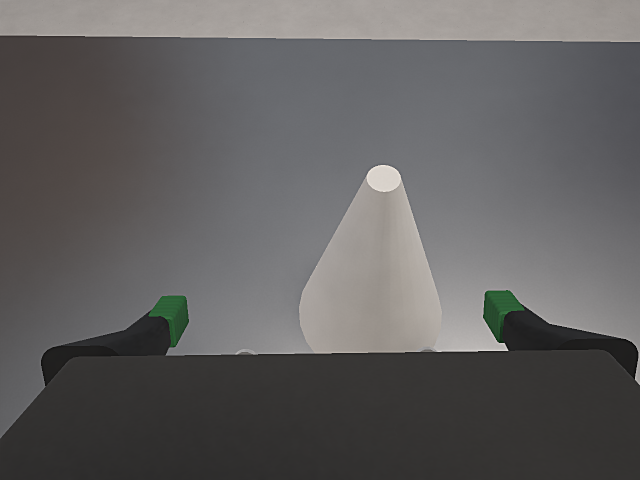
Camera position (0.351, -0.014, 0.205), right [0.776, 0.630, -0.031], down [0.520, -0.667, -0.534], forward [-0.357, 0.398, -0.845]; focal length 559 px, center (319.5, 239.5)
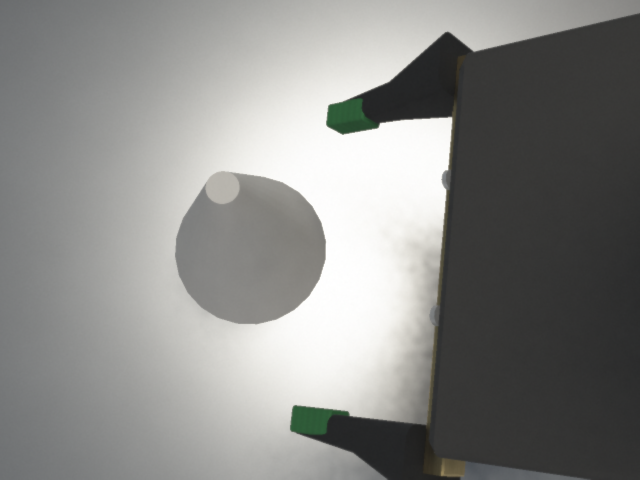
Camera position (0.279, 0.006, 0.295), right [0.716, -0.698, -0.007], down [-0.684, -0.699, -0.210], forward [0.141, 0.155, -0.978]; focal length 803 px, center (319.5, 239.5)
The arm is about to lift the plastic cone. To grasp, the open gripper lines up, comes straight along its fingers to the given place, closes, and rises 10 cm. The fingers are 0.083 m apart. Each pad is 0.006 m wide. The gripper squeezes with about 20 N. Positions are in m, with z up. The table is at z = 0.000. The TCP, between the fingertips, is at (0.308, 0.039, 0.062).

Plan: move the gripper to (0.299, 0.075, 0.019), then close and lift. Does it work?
Yes.
